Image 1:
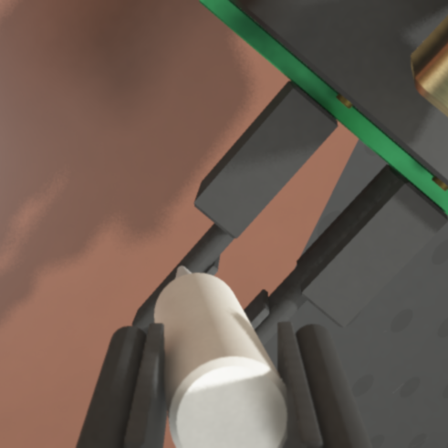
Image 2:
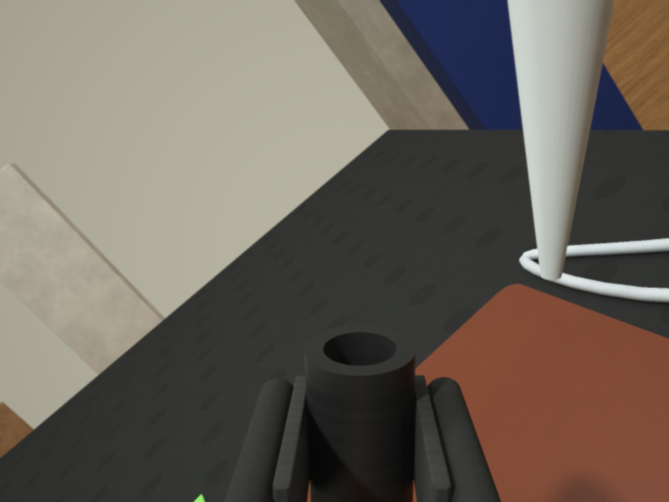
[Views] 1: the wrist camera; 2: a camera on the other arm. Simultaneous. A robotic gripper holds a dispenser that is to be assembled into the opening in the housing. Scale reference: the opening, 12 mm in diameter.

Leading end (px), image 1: [181, 270]
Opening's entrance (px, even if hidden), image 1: [184, 360]
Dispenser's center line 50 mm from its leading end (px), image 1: [203, 334]
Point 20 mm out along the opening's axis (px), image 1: [181, 390]
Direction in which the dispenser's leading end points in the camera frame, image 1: [-0.10, -0.10, 0.99]
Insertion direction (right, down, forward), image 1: [0.03, -0.14, 0.99]
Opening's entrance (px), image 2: [359, 348]
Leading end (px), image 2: [551, 275]
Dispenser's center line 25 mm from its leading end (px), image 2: [559, 44]
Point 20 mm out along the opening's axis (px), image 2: [358, 230]
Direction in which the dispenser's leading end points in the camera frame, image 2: [0.10, 0.91, 0.41]
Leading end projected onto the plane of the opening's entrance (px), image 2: [536, 444]
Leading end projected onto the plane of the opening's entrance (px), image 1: [185, 249]

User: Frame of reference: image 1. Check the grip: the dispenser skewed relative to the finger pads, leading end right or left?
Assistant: Left

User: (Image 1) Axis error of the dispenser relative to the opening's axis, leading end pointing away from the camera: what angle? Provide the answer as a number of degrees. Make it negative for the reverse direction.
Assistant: +3

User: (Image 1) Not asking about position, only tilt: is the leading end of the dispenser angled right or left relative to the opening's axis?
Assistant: Left

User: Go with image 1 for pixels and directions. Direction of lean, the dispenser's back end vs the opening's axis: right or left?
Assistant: Right

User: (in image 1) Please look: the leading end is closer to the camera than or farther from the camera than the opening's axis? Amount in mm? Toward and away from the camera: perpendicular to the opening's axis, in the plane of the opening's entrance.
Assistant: Closer, 33.8 mm

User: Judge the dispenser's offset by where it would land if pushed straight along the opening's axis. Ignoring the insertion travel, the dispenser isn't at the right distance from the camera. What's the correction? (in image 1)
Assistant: Move it farther from the camera.

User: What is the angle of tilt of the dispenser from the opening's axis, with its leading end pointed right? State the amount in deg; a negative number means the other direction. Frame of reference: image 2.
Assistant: +4

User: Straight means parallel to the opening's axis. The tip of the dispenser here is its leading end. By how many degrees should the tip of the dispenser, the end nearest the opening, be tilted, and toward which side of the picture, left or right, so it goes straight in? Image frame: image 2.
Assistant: 4° to the left
